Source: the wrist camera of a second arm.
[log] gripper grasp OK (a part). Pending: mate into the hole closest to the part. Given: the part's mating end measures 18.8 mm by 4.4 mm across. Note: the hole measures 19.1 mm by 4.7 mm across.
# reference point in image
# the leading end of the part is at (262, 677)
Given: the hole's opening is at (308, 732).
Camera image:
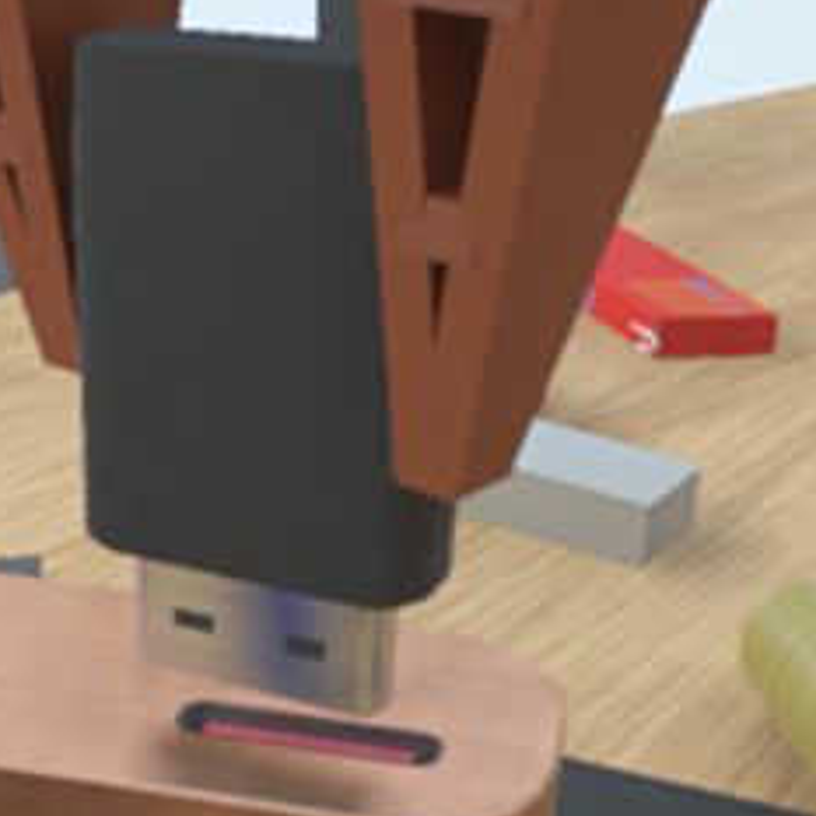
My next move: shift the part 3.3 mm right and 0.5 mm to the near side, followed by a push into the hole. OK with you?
Not yet. Turn the part 11.3° counterclockwise, as seen from its tail end. Then make that move, and guide it straight in.

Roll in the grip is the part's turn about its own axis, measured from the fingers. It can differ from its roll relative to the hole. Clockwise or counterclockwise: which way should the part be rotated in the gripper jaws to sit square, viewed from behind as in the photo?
Clockwise

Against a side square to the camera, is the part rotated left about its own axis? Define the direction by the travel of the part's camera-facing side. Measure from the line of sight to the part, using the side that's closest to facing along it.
yes

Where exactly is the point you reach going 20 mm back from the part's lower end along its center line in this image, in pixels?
(267, 403)

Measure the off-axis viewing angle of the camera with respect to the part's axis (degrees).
60.6

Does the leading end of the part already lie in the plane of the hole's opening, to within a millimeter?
no

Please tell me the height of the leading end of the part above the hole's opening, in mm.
4.0

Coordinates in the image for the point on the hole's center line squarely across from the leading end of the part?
(310, 682)

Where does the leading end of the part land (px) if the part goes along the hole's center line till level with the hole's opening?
(261, 727)
